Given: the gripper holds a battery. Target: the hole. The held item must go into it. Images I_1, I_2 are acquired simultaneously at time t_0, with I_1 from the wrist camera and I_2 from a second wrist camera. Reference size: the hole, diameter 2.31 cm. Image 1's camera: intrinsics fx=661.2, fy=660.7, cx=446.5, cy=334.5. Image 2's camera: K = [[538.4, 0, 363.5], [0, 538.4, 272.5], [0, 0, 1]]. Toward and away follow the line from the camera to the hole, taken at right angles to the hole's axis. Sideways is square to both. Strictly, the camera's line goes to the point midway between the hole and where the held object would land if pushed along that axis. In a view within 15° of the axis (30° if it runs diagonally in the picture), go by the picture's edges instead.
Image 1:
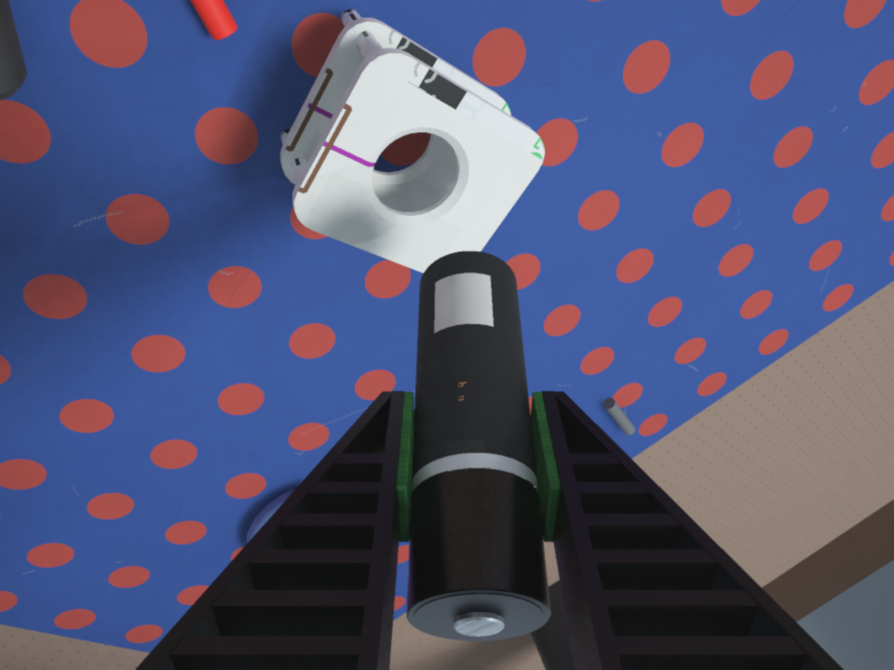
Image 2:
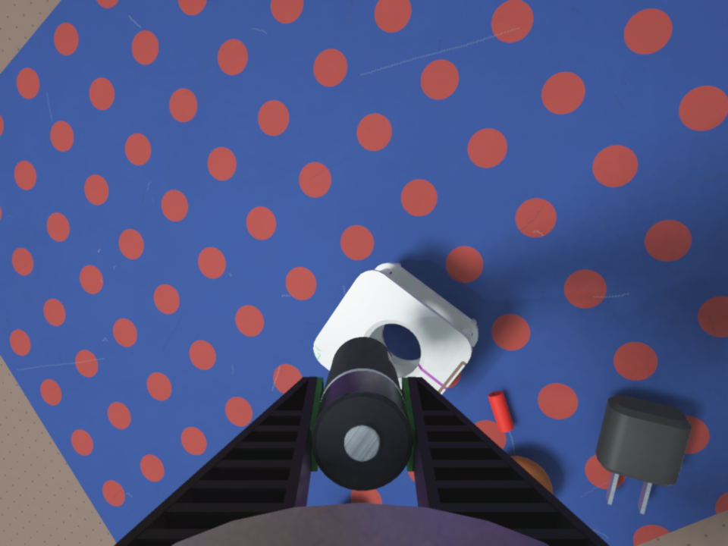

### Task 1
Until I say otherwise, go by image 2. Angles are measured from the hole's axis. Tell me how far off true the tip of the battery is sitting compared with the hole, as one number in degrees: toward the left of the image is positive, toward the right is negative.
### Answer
18°
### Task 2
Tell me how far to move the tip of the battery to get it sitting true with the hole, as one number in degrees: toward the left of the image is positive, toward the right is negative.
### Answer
-18°
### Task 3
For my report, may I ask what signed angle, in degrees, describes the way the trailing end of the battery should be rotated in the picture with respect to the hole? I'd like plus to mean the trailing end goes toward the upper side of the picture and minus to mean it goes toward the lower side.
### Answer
-6°
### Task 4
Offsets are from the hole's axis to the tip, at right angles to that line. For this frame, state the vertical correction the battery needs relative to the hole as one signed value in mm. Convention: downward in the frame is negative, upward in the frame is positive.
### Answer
-6 mm
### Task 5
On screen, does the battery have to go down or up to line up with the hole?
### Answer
Down
